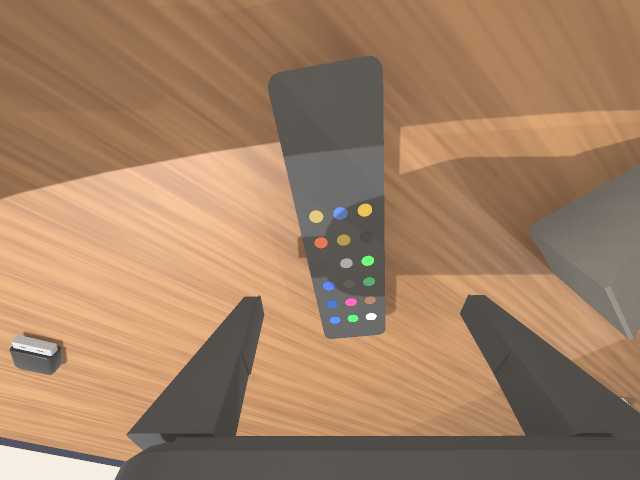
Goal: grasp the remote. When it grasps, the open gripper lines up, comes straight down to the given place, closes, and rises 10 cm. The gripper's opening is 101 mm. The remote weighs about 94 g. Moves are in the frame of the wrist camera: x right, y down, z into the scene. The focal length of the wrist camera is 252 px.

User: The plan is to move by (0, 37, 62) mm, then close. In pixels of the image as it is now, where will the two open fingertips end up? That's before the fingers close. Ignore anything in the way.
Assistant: (280, 333) and (415, 332)

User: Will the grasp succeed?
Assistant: No.

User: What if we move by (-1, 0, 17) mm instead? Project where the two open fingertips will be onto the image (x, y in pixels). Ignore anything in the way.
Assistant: (267, 297) and (444, 296)

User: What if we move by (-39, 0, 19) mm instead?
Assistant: (203, 296) and (377, 295)

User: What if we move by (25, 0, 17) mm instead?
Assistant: (312, 297) and (489, 296)

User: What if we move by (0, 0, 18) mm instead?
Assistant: (269, 297) and (445, 296)

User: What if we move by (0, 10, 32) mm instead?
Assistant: (274, 308) and (434, 307)

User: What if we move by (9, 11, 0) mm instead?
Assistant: (281, 326) and (482, 325)

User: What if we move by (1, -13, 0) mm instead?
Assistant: (265, 279) and (466, 278)

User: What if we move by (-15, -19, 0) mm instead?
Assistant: (233, 267) and (434, 265)
